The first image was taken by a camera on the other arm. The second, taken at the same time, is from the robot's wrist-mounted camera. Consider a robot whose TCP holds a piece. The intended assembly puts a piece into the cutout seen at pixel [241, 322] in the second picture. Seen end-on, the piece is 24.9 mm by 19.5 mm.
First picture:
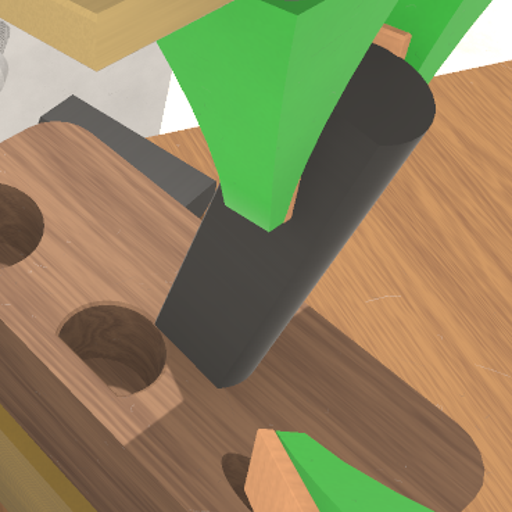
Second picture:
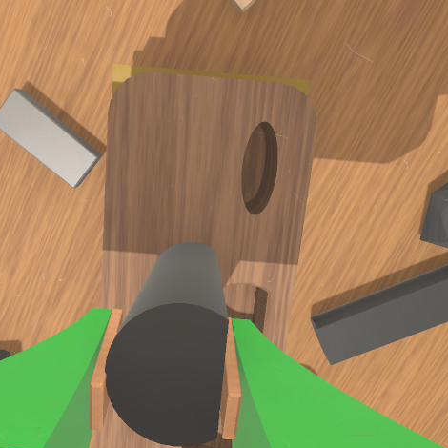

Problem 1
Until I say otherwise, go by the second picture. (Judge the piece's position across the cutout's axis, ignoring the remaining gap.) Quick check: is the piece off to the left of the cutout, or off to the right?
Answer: It's off to the left.

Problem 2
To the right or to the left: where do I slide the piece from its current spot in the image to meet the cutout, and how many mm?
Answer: To the right, 13.9 mm

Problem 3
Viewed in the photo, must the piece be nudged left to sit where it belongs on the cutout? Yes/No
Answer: No

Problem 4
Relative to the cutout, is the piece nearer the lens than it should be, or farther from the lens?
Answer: Nearer

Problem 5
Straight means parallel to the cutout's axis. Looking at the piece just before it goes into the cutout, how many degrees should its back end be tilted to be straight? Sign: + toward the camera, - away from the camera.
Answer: -6.1°

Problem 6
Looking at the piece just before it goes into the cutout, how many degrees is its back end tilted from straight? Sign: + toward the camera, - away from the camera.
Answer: +6.1°

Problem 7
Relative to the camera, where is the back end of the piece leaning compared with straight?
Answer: Toward the camera
